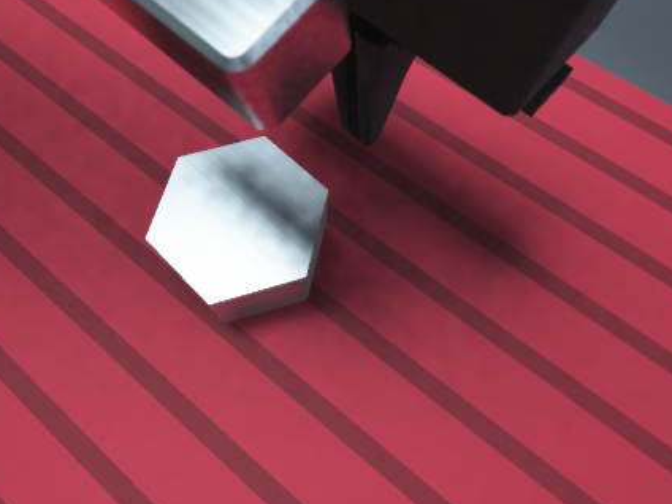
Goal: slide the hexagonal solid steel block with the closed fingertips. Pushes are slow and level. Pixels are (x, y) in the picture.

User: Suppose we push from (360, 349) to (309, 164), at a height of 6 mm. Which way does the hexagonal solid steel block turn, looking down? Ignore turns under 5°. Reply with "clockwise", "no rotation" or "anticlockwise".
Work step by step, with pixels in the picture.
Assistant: In the picture, it goes mostly up.
The center of mass is at (244, 230). Projected to the push's height, it's at (247, 239).
The push's line passes right of the center of mass.
Pushing up, right of the center of mass, turns it counterclockwise.
Answer: anticlockwise
